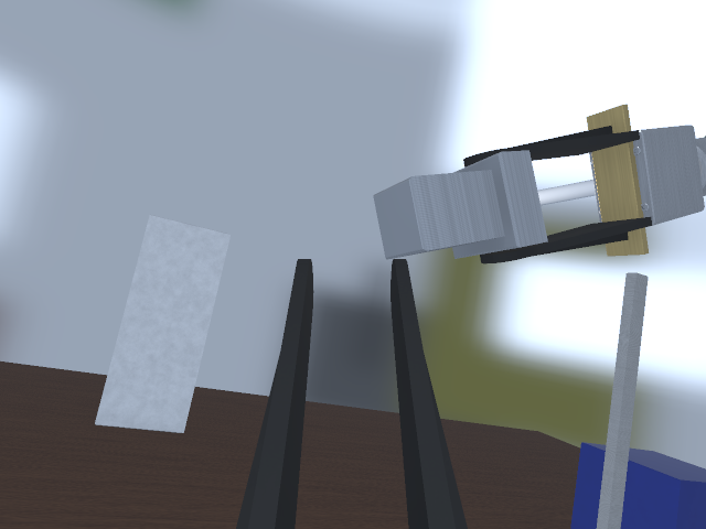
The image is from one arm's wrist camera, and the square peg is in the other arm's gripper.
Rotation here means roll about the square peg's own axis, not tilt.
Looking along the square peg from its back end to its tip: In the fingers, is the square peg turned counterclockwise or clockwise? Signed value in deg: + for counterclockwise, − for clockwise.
-5
